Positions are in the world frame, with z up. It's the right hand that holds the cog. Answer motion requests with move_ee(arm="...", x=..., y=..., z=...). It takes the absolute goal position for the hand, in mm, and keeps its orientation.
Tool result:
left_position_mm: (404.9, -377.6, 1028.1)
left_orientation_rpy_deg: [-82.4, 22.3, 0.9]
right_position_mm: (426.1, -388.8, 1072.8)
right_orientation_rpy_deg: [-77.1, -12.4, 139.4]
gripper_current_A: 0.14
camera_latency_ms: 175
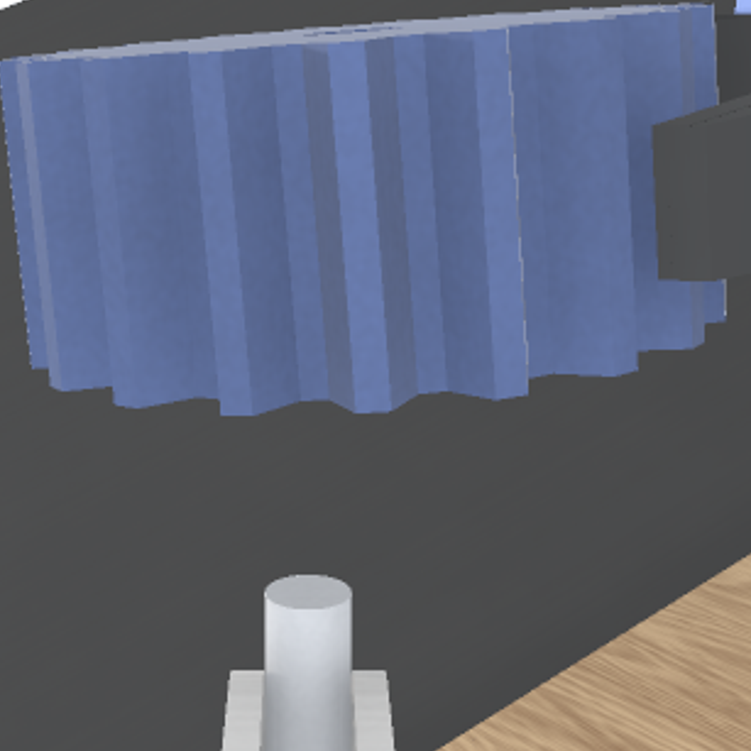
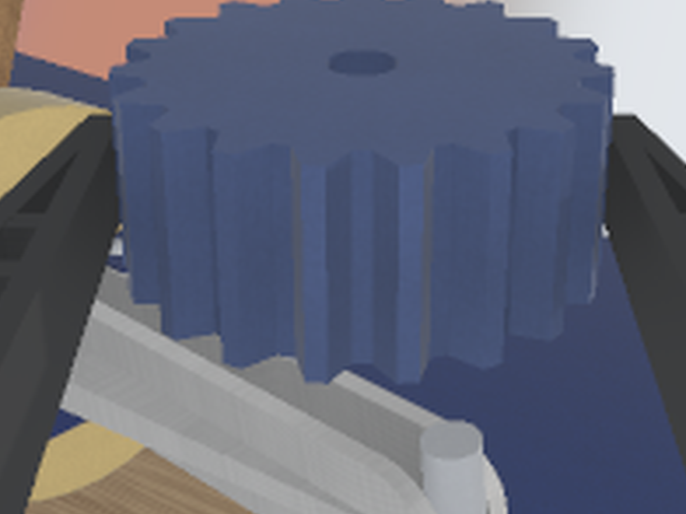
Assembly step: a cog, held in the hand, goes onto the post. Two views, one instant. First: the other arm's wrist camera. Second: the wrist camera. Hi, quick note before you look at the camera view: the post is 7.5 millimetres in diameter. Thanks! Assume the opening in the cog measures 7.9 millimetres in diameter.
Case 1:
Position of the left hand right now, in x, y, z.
(404.9, -377.6, 1028.1)
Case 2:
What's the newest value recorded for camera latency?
175 ms
